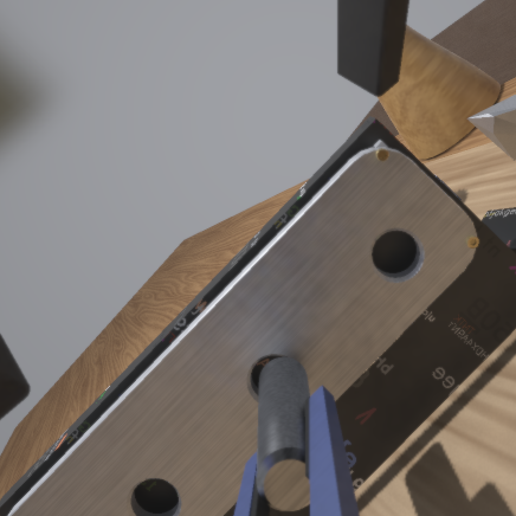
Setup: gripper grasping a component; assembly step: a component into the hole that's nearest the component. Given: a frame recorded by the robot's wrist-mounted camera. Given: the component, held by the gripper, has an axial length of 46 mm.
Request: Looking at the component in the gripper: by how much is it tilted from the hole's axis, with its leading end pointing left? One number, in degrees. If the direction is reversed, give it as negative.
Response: 2
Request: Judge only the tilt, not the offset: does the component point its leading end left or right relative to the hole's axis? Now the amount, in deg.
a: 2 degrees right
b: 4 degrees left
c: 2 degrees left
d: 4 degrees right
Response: c
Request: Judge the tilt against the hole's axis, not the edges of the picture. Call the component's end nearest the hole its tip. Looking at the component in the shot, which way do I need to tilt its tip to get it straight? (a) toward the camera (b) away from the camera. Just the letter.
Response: a
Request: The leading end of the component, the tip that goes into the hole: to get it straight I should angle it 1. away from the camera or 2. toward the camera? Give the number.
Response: 2
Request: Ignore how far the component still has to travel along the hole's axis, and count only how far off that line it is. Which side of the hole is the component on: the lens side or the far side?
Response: the lens side
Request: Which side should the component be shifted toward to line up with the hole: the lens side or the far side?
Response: the far side
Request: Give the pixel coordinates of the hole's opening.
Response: (274, 380)
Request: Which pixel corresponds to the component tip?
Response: (283, 377)
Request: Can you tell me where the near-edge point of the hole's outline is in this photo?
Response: (274, 357)
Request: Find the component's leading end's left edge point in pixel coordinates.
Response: (264, 378)
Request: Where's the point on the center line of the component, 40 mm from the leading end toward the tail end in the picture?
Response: (288, 467)
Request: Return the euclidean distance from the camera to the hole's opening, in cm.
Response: 18.7 cm
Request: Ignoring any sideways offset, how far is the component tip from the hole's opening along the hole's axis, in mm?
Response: 1.8 mm
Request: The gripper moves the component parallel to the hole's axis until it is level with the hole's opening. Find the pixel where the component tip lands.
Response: (283, 374)
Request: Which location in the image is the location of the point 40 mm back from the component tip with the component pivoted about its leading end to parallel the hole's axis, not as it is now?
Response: (283, 472)
